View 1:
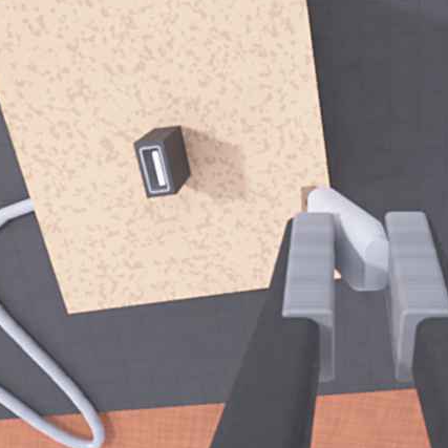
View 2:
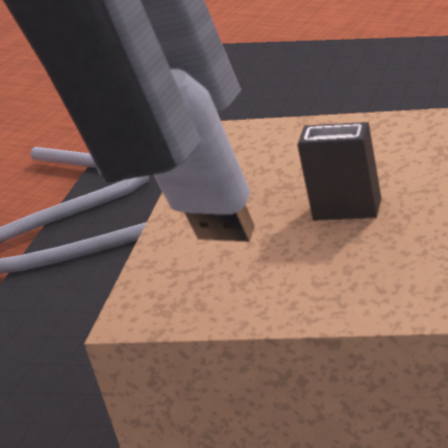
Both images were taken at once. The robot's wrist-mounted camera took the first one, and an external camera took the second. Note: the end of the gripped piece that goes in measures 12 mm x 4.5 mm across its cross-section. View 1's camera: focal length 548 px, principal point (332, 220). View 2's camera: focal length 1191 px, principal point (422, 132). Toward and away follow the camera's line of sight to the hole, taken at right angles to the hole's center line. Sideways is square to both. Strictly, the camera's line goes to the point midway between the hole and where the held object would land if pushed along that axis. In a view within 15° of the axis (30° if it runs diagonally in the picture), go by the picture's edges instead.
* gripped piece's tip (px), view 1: (308, 205)
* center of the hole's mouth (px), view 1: (154, 169)
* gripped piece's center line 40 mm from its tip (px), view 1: (363, 253)
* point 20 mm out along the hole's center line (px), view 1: (134, 190)
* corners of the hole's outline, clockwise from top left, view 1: (140, 149), (158, 147), (168, 189), (151, 191)
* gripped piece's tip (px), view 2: (226, 233)
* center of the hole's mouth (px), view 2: (332, 132)
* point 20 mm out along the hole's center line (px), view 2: (319, 58)
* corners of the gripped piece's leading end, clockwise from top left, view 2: (203, 223), (255, 225), (250, 242), (197, 240)
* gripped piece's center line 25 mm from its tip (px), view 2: (191, 157)
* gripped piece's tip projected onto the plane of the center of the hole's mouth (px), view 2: (227, 236)
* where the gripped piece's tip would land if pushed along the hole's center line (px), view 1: (308, 204)
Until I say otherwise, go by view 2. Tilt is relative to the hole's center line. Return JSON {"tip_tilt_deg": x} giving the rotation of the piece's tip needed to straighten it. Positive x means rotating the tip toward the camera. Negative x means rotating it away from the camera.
{"tip_tilt_deg": 16.7}
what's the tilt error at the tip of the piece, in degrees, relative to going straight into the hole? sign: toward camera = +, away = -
-16.7°
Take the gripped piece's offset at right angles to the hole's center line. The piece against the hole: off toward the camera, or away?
toward the camera
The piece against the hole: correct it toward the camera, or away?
away
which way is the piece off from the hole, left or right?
left
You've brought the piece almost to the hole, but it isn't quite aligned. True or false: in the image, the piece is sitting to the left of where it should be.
True
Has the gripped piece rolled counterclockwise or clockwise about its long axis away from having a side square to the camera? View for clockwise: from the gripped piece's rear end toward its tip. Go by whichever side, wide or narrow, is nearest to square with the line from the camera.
clockwise
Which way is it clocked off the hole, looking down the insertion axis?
Clockwise
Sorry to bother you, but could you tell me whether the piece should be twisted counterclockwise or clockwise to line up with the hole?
Counterclockwise
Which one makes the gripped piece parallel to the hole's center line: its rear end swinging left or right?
right
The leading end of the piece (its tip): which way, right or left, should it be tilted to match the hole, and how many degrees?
Left, 6.0°
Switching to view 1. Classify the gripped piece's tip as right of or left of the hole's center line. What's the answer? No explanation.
right
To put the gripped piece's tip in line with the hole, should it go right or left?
left
